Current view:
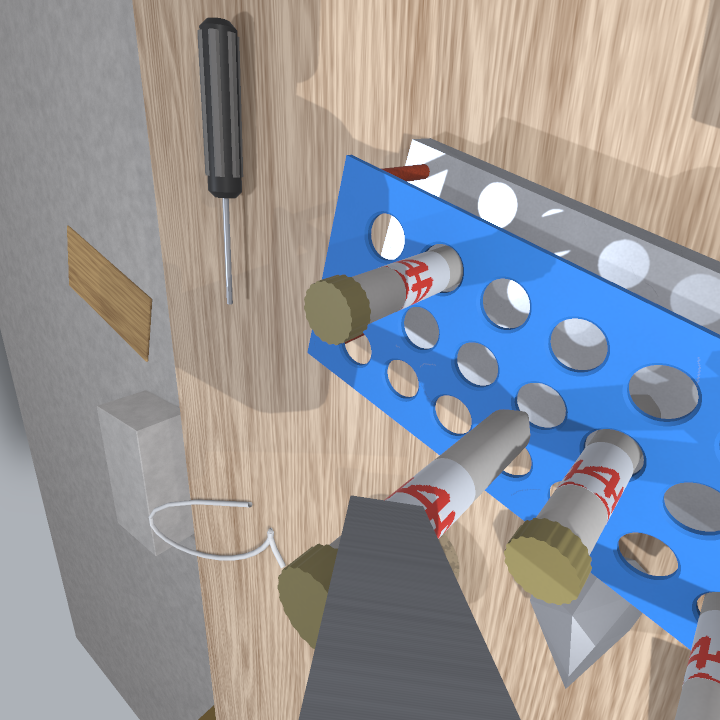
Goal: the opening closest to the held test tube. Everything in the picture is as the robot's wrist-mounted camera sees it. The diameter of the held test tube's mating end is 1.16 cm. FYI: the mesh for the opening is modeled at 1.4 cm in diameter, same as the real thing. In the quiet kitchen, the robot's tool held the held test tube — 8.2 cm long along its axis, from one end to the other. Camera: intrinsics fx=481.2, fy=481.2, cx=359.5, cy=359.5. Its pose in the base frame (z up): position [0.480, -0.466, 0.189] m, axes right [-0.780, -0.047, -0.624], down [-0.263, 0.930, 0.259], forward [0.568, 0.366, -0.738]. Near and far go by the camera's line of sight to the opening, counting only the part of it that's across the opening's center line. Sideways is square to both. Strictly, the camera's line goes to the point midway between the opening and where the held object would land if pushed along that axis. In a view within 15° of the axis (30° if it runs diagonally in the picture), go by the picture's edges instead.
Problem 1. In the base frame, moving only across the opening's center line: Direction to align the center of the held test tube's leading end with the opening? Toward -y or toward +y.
-y
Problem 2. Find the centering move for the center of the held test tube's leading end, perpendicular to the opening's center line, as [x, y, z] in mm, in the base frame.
[-2.6, -2.3, 0.3]
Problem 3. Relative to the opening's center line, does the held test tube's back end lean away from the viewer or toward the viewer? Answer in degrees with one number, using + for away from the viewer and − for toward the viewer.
-5
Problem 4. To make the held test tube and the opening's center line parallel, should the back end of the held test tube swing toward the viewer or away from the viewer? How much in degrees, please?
Away, 5°
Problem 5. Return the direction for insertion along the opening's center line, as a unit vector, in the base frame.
[-0.03, -0.10, -0.99]
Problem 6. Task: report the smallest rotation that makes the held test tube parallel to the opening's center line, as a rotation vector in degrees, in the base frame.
[-5, 1, 0]
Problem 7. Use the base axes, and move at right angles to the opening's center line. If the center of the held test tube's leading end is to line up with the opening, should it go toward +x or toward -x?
-x
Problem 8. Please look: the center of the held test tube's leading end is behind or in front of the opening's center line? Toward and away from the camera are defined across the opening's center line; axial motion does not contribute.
Behind
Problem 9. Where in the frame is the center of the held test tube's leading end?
[523, 416]
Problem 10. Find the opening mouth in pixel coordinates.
[538, 407]
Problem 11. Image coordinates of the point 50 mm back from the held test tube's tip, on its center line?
[425, 506]
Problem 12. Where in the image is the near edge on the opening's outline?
[554, 391]
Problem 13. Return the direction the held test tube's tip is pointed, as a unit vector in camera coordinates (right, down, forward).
[0.63, -0.27, 0.73]
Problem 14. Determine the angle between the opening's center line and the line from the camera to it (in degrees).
34°
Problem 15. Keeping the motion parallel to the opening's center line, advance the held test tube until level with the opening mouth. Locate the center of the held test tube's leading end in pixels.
[527, 411]
